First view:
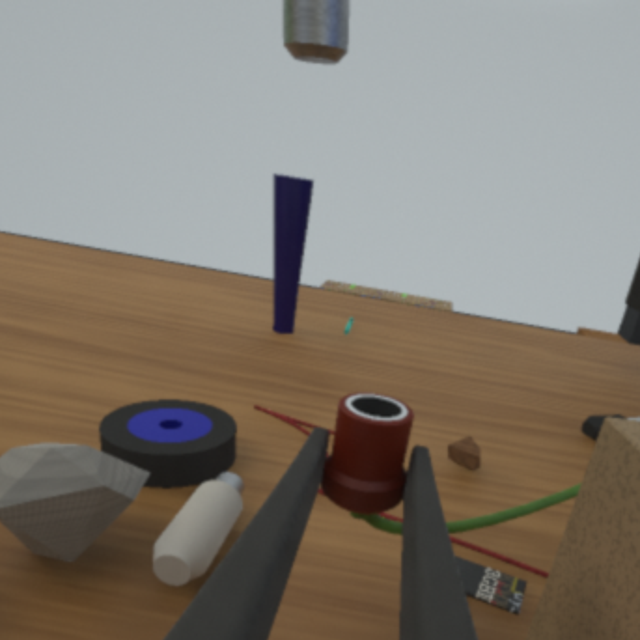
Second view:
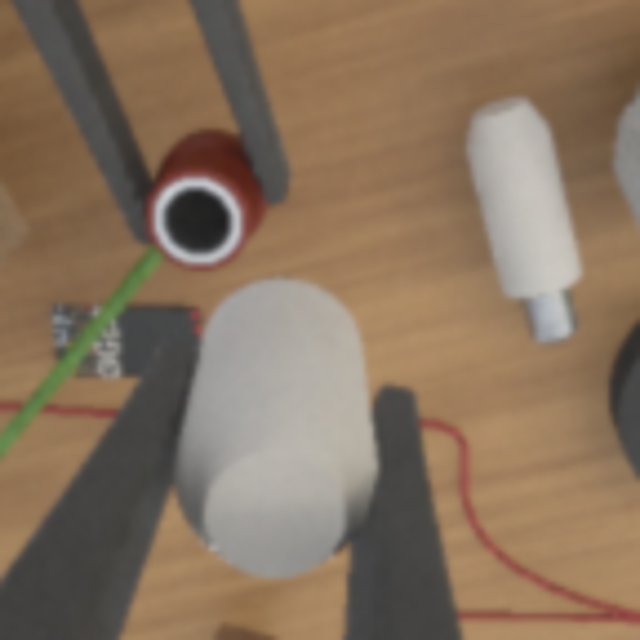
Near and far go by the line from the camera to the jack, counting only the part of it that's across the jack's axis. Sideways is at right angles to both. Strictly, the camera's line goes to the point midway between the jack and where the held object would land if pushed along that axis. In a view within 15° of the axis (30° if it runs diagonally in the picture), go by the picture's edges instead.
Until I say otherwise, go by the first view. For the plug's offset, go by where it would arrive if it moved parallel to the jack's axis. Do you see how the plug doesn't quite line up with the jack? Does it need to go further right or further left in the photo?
It needs to go further right.
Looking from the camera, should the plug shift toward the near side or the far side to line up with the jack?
Near side
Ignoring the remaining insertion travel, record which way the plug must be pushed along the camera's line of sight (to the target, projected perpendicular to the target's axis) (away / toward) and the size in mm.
Toward, 1.4 mm
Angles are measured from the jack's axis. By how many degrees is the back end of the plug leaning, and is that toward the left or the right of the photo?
5°, toward the left.
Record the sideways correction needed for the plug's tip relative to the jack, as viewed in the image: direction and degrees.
Left, 5°
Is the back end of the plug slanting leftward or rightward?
It slants leftward.
